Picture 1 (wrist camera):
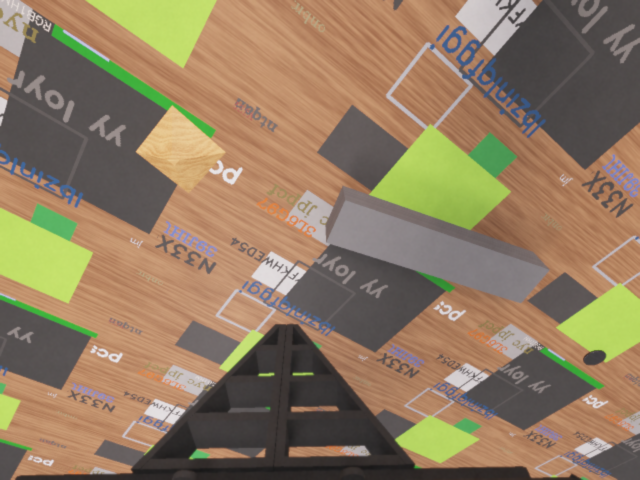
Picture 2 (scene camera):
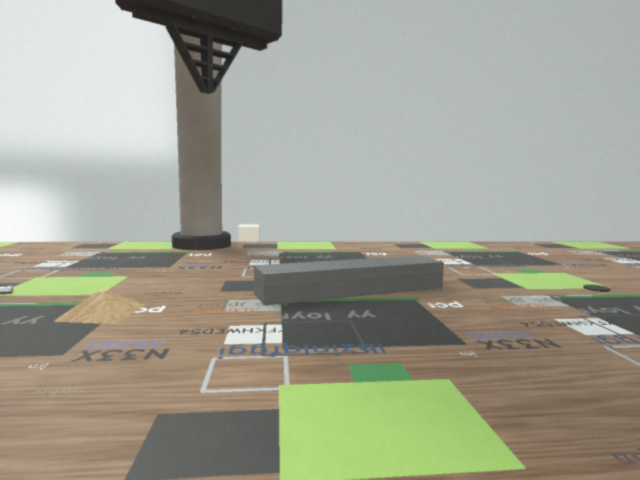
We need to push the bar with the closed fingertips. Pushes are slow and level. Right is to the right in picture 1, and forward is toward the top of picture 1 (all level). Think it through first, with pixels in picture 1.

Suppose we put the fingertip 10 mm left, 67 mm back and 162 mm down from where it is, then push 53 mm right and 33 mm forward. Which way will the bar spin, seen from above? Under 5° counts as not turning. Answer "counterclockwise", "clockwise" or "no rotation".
Center of mass: [436, 247]
Path: [291, 246] to [358, 209]
Looking along the push, its line passes 67 mm left of the center of mass.
Pushing on the left turns it clockwise.
Answer: clockwise
